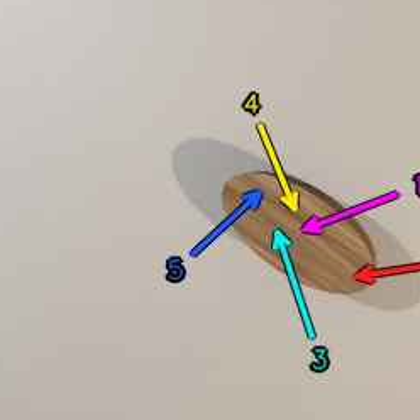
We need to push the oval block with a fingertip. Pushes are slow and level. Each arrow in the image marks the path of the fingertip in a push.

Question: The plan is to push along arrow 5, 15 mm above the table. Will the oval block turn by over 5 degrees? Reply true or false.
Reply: true
